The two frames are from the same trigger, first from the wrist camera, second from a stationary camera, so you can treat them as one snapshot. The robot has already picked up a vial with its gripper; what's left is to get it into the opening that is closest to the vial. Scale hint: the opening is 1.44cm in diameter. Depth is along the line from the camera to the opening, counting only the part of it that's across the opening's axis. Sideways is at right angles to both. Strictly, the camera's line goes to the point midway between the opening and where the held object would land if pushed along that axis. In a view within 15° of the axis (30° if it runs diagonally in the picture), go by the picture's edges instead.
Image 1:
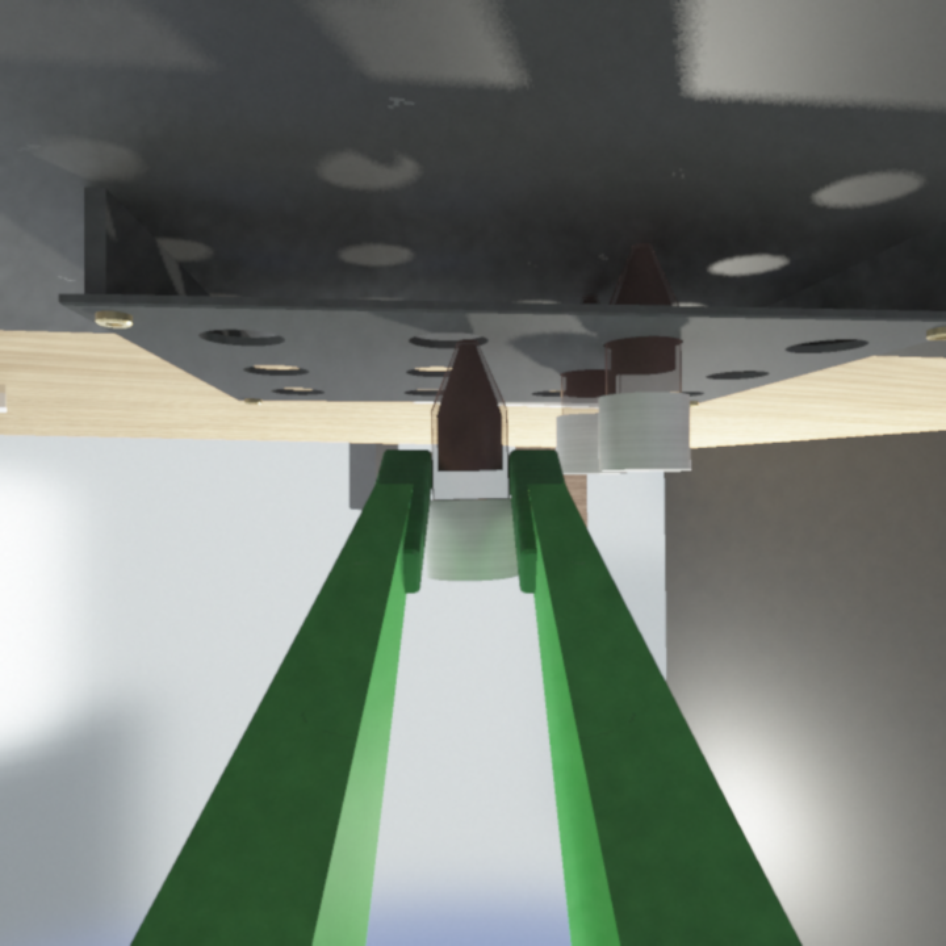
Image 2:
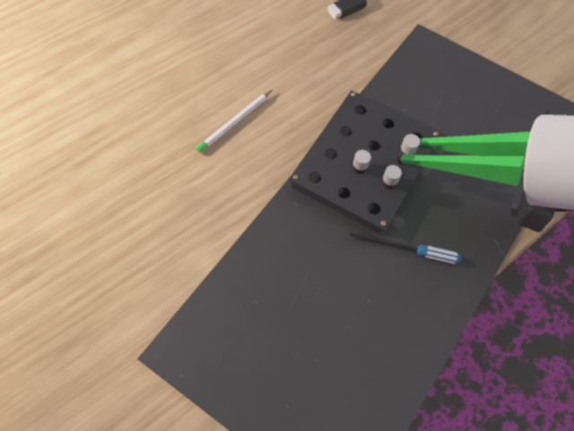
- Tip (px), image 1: (467, 340)
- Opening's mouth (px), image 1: (448, 341)
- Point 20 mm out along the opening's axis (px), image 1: (449, 452)
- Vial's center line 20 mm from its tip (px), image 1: (470, 453)
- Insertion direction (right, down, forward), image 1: [-0.01, -1.00, 0.02]
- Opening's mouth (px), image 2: (403, 159)
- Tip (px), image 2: (403, 162)
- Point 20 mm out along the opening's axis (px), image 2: (407, 149)
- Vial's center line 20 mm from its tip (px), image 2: (407, 152)
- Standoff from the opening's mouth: 0.2 mm
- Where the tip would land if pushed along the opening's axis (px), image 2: (403, 162)
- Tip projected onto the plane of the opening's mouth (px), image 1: (467, 339)
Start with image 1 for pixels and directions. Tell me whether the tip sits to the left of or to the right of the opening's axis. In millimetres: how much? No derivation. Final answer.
Right, 3.4 mm
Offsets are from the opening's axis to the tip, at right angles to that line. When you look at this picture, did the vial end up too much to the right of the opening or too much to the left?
right
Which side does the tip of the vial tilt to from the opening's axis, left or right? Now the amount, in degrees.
Left, 1°
